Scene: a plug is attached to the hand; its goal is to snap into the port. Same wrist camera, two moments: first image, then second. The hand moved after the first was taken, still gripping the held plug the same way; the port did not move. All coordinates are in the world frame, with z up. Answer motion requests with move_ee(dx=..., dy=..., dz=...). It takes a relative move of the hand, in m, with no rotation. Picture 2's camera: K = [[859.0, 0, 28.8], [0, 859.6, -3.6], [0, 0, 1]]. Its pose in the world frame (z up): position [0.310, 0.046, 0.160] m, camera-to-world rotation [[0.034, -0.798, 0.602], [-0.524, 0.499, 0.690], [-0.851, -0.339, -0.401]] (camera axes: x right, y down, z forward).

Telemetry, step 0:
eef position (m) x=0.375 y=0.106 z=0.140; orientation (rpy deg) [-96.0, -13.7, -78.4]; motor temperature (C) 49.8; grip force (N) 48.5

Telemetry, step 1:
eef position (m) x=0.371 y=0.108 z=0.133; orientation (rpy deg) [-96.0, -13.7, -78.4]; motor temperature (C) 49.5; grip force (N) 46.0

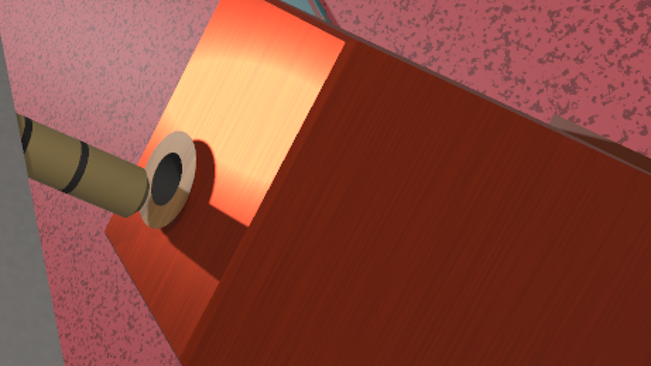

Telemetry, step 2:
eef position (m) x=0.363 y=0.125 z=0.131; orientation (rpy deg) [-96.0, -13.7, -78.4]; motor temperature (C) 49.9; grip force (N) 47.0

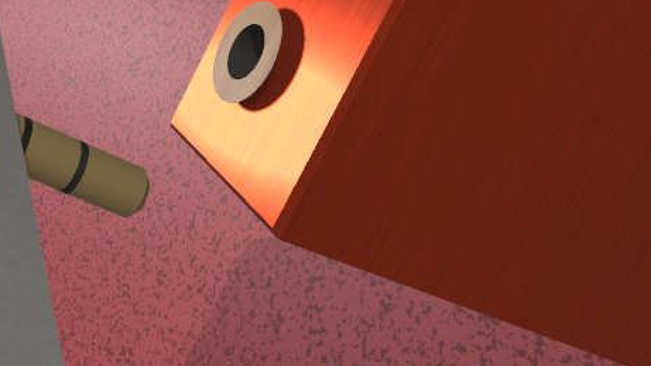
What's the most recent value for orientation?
[-96.0, -13.7, -78.4]
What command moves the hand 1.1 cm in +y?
move_ee(dx=0.000, dy=0.011, dz=0.000)
